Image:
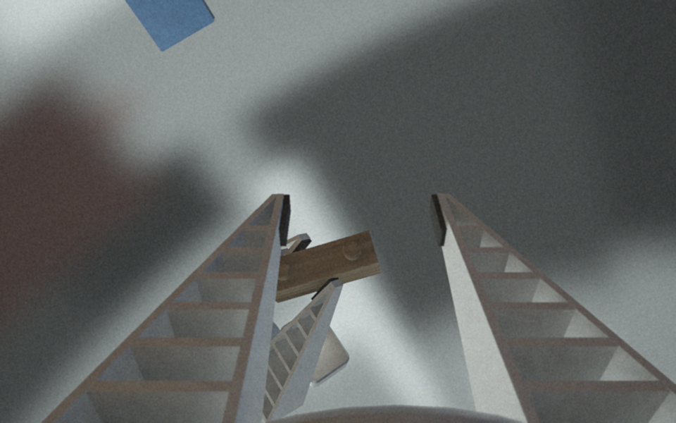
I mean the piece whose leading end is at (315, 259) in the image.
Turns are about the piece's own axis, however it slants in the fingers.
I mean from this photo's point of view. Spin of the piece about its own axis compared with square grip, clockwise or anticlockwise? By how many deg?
19.9° clockwise
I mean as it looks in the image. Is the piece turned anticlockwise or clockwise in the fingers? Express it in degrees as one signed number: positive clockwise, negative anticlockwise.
19.9
